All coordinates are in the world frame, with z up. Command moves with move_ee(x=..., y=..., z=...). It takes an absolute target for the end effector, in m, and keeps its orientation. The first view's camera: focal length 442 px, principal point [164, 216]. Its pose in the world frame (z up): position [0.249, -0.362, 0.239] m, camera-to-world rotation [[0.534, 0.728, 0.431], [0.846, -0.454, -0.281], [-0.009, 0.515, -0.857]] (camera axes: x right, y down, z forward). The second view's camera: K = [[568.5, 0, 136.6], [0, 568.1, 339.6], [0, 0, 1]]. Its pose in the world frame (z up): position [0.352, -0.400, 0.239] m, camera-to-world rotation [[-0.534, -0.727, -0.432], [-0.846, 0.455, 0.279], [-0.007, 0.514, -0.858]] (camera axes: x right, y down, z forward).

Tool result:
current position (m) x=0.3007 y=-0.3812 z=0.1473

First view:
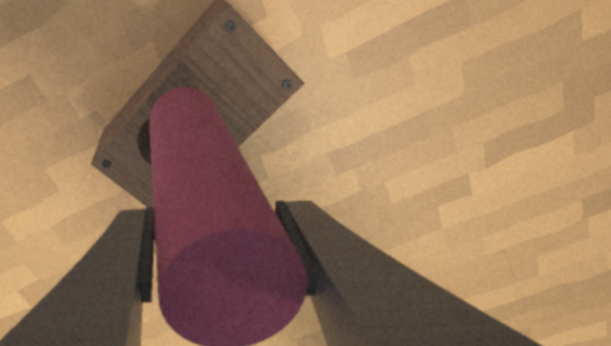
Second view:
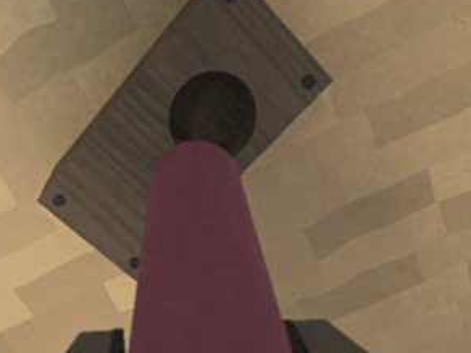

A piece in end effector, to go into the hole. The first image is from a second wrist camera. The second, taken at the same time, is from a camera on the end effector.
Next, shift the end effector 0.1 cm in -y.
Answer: move_ee(x=0.3007, y=-0.3822, z=0.1473)
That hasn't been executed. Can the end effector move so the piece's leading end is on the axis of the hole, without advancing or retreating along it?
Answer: move_ee(x=0.3110, y=-0.3953, z=0.1473)
